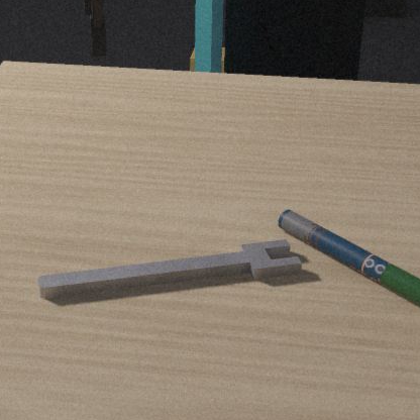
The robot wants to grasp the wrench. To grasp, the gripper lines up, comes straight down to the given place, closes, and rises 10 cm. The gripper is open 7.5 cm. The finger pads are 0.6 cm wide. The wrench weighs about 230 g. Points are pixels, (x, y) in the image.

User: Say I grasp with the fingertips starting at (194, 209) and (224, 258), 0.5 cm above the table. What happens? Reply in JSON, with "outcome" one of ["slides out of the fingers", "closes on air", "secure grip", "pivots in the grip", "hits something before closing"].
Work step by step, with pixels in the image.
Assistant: Way in: a finger hits the wrench at (222, 258).
Answer: {"outcome": "hits something before closing"}
